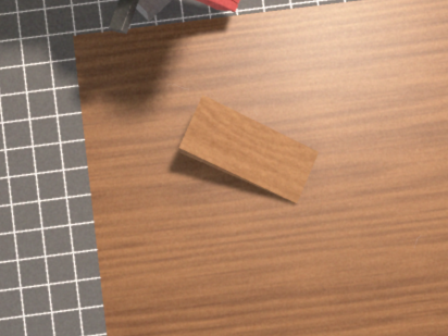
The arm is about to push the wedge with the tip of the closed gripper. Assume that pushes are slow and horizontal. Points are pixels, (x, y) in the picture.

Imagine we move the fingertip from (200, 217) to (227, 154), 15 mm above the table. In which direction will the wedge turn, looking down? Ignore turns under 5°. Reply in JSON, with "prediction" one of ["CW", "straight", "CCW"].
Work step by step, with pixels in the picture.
In the picture, it goes mostly up.
The center of mass is at (233, 143).
The push's line passes through the center of mass.
Pushing up, through the center of mass, slides it with almost no turn.
Answer: {"prediction": "straight"}
